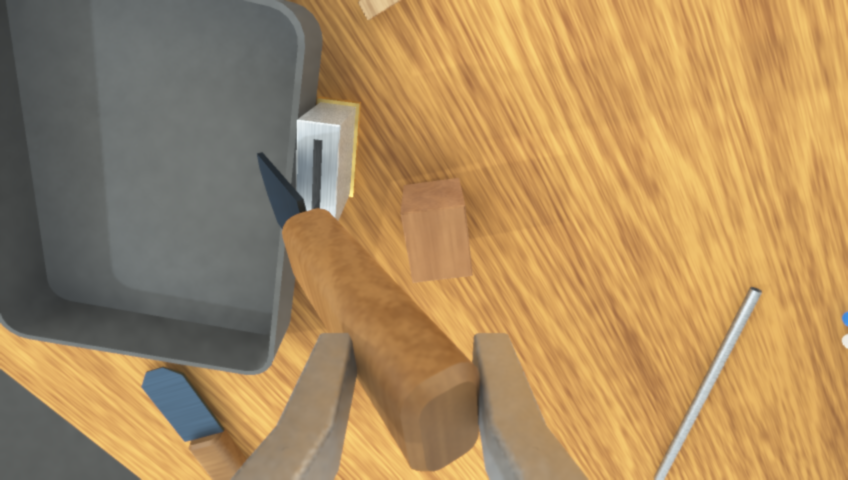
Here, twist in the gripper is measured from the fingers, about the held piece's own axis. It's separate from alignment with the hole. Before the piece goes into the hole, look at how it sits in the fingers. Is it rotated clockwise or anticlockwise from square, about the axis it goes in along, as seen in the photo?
It's rotated anticlockwise from square.
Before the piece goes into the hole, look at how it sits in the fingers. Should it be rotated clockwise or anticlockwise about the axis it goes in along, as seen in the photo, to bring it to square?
It should be rotated clockwise.
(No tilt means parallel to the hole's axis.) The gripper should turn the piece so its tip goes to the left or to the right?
So the tip goes to the right.
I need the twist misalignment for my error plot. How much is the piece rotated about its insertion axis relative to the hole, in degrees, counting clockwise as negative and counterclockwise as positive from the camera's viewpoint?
15°
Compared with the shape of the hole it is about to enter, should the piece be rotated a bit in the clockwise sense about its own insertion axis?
Yes
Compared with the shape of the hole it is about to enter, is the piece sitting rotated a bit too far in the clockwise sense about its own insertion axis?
No
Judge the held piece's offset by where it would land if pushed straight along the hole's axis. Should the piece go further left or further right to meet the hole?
right
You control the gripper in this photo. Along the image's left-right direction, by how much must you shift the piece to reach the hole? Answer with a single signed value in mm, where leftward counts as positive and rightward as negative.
-19 mm
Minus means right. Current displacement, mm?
19 mm
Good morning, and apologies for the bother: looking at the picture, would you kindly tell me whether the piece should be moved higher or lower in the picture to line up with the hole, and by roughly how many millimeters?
Higher, by 1 mm
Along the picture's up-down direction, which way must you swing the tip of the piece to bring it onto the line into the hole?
Downward
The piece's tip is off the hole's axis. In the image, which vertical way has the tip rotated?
Up
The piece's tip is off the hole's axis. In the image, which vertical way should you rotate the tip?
Down
